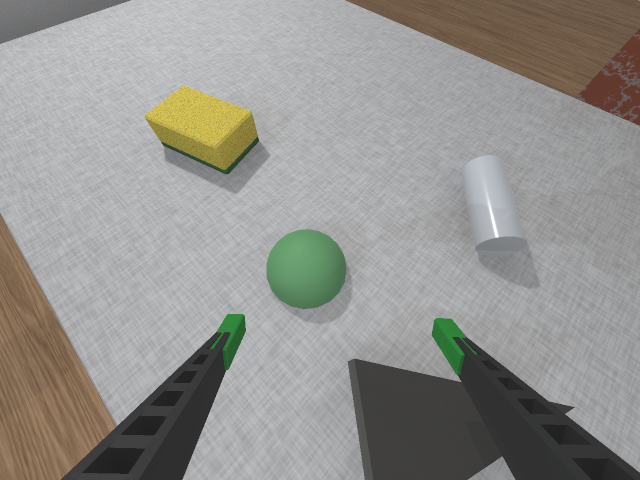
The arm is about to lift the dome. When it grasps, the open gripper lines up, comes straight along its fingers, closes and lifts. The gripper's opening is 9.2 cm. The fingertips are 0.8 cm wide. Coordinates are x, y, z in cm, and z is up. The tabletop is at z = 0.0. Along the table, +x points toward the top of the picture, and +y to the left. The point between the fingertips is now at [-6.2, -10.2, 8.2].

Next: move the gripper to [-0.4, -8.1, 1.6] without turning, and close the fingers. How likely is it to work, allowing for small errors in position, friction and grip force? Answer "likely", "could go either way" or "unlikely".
could go either way

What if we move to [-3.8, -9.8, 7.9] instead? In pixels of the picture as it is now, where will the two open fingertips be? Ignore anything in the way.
[246, 278] and [413, 281]

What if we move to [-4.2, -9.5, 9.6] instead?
[229, 273] and [420, 277]
